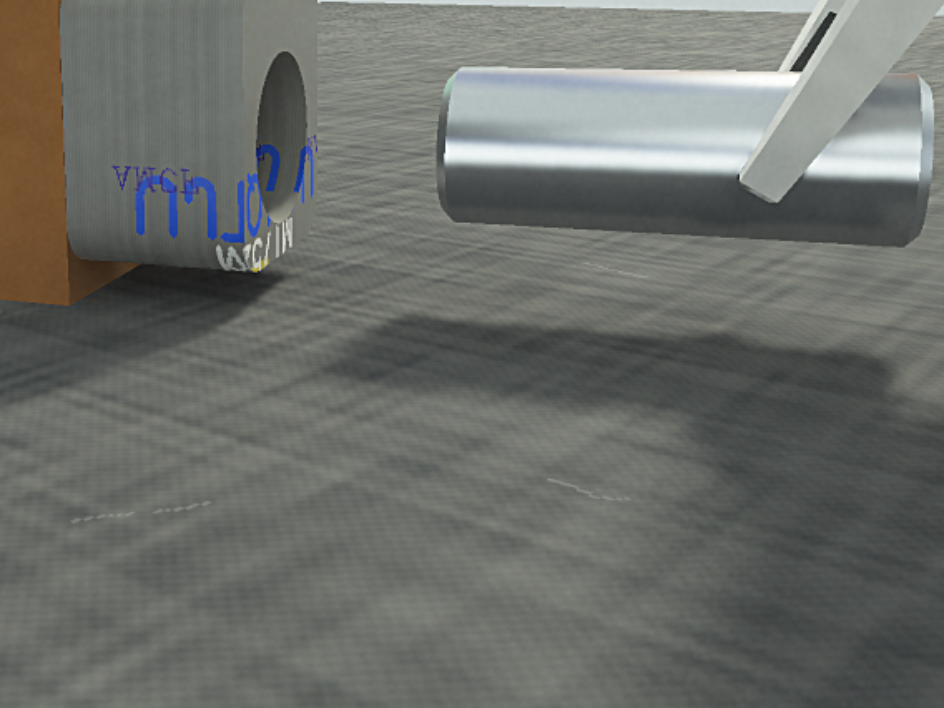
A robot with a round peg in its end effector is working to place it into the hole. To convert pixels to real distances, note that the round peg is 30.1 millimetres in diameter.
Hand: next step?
It's lined up and straight, so slide it straight in.
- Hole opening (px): [283, 137]
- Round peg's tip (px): [449, 144]
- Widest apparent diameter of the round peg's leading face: 134 px
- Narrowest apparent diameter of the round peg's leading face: 24 px
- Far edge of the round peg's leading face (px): [460, 144]
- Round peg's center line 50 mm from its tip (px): [727, 154]
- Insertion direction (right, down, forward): [-0.92, -0.06, 0.38]
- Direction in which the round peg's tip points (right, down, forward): [-0.92, -0.06, 0.38]
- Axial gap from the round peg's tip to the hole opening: 34.1 mm
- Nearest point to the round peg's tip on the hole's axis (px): [450, 143]
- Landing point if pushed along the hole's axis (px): [280, 138]
